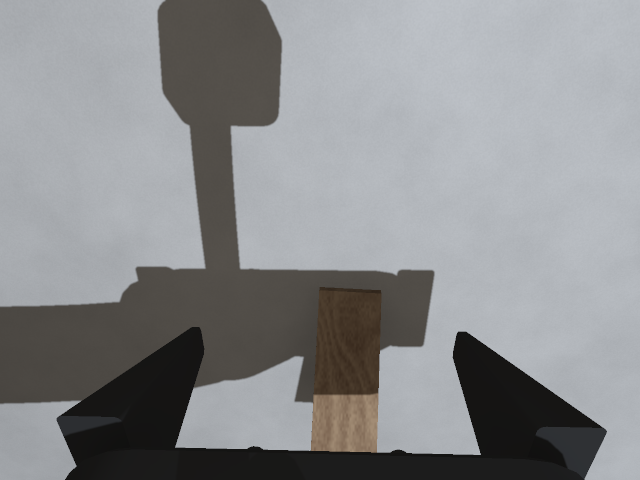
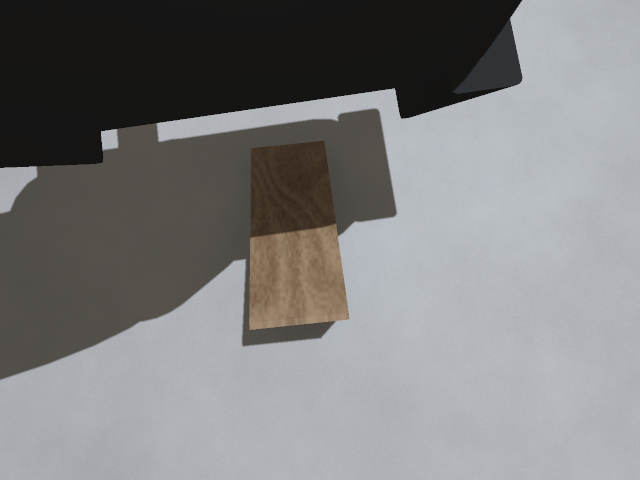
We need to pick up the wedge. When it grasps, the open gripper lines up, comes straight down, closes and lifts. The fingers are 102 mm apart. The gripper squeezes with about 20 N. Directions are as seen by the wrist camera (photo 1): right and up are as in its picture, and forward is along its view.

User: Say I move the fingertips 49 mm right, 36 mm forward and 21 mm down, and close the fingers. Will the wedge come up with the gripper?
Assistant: No

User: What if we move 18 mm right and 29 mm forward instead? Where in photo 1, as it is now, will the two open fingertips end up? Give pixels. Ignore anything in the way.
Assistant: (258, 323) and (470, 326)

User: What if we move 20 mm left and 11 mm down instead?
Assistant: (154, 365) and (405, 370)

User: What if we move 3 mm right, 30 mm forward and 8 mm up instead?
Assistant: (227, 305) and (436, 308)
